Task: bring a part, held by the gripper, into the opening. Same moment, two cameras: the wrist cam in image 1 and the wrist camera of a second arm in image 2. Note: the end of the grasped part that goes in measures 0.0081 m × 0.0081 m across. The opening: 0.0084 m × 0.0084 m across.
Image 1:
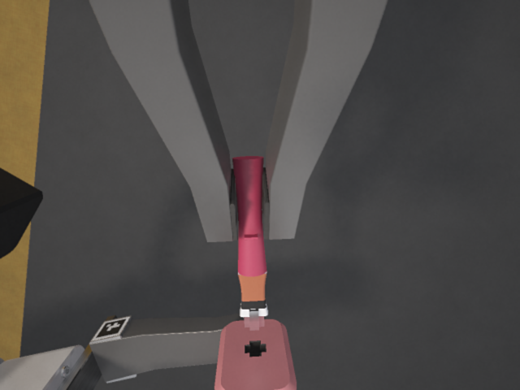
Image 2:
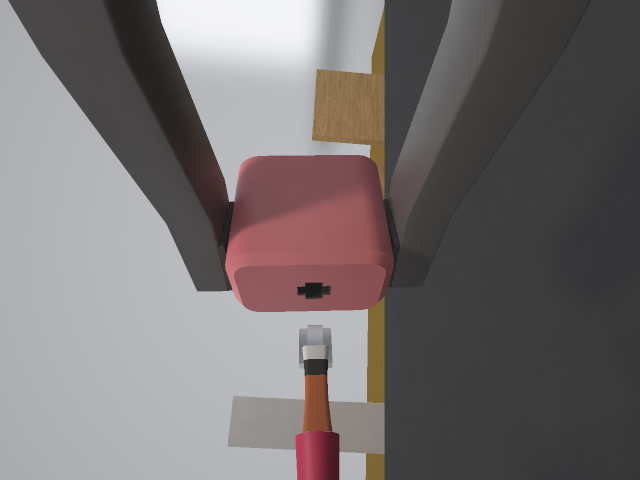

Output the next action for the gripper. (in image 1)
It's lined up and straight, so guide it straight in.
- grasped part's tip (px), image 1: (254, 324)
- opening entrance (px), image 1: (255, 348)
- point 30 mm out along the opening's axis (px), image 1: (252, 284)
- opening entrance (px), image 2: (314, 290)
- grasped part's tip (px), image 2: (315, 331)
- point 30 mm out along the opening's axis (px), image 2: (316, 406)
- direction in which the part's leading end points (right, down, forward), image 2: [-0.03, -0.80, 0.60]
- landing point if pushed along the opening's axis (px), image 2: (314, 290)
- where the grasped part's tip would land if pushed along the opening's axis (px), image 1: (255, 348)
